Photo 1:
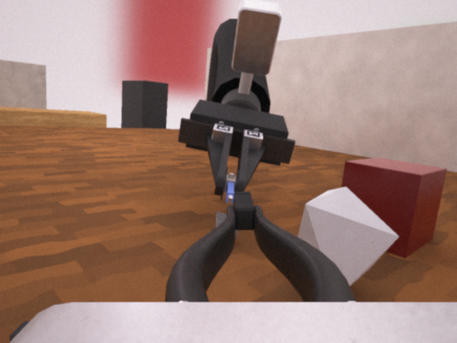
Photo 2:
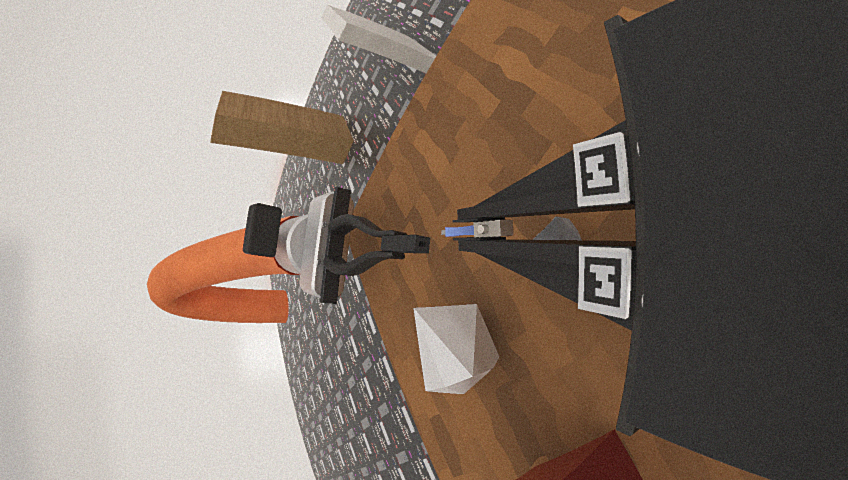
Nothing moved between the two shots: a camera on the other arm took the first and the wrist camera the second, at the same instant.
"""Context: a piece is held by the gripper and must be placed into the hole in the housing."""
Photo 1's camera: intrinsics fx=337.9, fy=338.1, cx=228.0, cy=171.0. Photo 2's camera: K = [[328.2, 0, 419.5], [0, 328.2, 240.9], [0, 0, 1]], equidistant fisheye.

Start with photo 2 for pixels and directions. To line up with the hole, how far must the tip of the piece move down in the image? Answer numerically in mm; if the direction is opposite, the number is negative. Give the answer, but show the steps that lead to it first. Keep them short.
Leading end at (444, 232), hole at (422, 244)
Gap along the axis ≈ 13.4 mm
Pushed straight in, it lands at (428, 233)
Its miss has a component of 10.8 px up in the image
Scale that way ≈ 1.75 px/mm
Offset = 10.8 / 1.75 = 6.2 mm
=> 6.2

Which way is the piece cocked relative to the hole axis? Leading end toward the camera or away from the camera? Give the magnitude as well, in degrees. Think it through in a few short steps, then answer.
If it were straight, the piece would be seen about 42° from end-on
It's seen about 37° from end-on
Its back end leans 42 - 37 = 5° toward the camera, so its leading end points away from the camera
=> Away, 5°

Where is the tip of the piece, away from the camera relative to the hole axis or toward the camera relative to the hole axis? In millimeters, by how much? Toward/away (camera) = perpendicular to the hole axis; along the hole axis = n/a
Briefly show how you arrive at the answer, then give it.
Photo 2: leading end at (444, 232), hole at (422, 244)
Photo 1: leading end at (230, 201), hole at (241, 200)
Let g be the gap along the axis, d the offset away from photo 2's camera, and s the offset downward in photo 2
s ≈ -6.2 mm
In photo 2 it looks 12.0 mm out along the axis: 0.62 g + 0.78 d + 0.02 s = 12.0
In photo 1 it looks 0.8 mm out along the axis: 0.25 g - 0.91 d - 0.32 s = 0.8
Solving: g = 13.3 mm, d = 5.0 mm
=> Away, 5.0 mm
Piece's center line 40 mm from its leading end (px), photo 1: (229, 182)
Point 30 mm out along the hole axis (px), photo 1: (240, 189)
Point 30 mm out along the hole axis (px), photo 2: (460, 243)
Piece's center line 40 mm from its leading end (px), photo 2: (497, 228)
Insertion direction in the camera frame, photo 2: [-0.62, 0.01, 0.79]
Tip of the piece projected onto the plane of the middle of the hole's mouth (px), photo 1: (230, 206)
